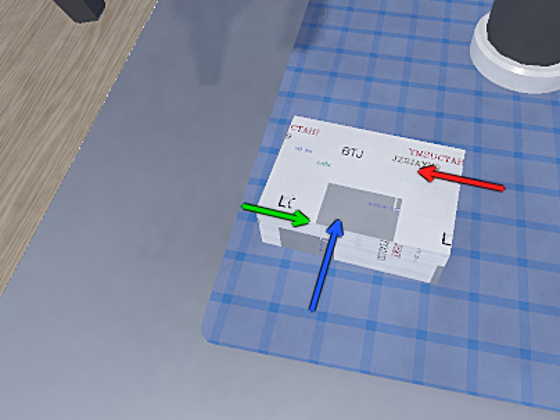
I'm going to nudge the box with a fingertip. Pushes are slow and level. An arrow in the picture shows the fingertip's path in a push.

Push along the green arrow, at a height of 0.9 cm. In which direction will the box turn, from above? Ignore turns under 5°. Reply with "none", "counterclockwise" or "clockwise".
counterclockwise
